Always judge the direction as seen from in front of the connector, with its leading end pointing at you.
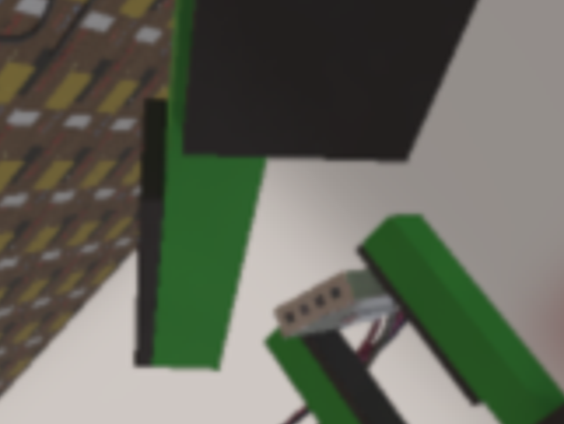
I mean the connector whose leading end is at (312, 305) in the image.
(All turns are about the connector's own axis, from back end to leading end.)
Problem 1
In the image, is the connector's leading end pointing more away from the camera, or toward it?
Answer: toward

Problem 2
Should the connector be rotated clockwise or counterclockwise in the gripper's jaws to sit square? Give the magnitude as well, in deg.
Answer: counterclockwise, 15 degrees
